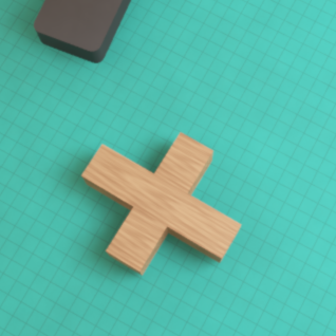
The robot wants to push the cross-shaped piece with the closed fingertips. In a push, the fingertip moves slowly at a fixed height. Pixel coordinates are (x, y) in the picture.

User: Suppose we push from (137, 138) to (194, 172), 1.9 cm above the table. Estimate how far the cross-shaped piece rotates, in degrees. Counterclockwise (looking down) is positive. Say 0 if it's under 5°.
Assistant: -29

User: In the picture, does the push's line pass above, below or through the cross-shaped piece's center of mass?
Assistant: Above it

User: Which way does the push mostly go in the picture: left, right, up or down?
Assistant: right
